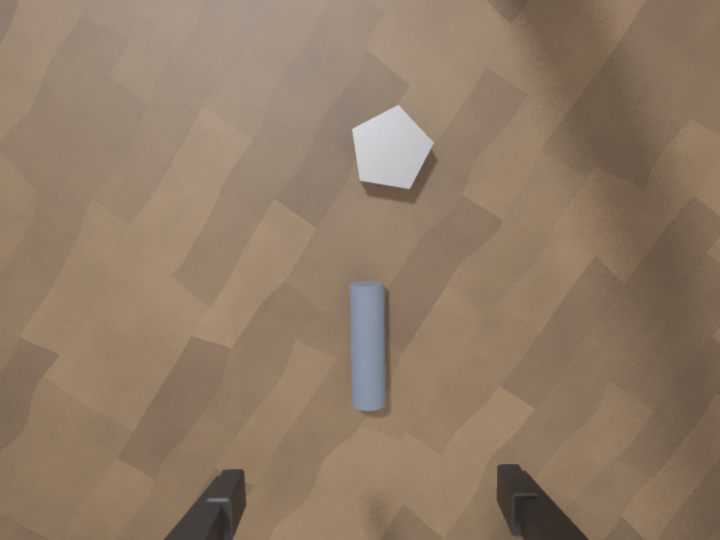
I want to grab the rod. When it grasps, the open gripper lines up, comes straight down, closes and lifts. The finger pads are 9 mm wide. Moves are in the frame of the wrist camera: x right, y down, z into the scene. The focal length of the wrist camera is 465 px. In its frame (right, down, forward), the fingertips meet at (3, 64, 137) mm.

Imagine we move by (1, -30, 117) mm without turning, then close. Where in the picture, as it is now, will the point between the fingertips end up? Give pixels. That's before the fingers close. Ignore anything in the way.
(368, 331)

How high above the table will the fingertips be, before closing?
26 mm

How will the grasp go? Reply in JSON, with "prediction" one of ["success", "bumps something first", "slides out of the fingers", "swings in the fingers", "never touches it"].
{"prediction": "never touches it"}

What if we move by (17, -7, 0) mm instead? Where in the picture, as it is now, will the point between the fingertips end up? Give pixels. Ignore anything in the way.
(428, 462)

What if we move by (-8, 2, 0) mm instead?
(342, 492)

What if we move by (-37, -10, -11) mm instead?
(234, 467)

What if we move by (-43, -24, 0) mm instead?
(224, 403)

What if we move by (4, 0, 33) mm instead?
(380, 443)

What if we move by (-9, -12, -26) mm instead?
(334, 484)
